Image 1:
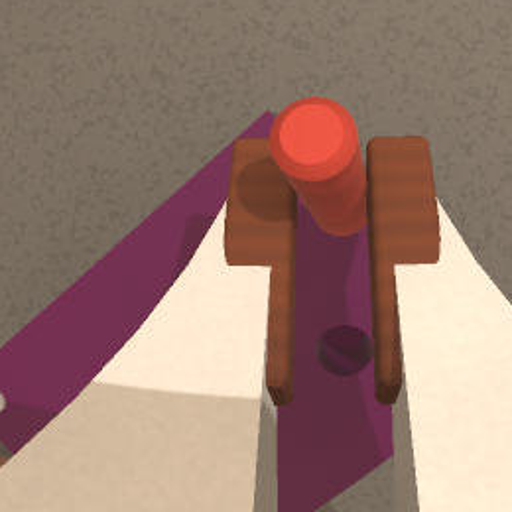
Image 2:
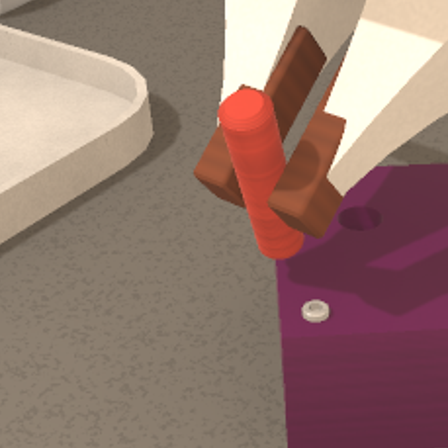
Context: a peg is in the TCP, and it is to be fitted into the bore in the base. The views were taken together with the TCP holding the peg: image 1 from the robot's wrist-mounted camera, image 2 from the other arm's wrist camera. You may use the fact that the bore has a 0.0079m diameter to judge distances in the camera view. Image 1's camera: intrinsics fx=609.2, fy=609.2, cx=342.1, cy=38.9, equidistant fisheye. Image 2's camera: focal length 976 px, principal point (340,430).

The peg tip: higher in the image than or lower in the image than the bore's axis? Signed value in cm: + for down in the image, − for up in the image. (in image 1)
-2.14
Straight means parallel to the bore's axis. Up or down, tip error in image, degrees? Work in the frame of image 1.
Down 19°
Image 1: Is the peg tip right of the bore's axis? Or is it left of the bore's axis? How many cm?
left, 0.04 cm
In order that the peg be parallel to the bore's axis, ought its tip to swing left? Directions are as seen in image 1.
yes
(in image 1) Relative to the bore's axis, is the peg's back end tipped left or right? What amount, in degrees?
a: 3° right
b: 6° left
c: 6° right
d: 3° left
b
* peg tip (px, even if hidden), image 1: (342,209)
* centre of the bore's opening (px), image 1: (344,351)
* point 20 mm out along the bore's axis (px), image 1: (348,411)
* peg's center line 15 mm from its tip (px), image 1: (330,179)
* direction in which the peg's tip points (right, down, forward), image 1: [0.09, 0.47, 0.88]
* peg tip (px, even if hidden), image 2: (282,244)
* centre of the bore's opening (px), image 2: (360,218)
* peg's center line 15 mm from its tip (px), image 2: (264,180)
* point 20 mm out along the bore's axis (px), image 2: (361,109)
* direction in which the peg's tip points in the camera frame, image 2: [0.12, 0.45, 0.88]
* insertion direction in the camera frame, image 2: [0.00, 0.72, 0.69]
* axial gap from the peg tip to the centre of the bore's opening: 0.57 cm
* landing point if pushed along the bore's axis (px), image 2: (283,275)
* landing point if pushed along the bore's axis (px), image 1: (342,204)
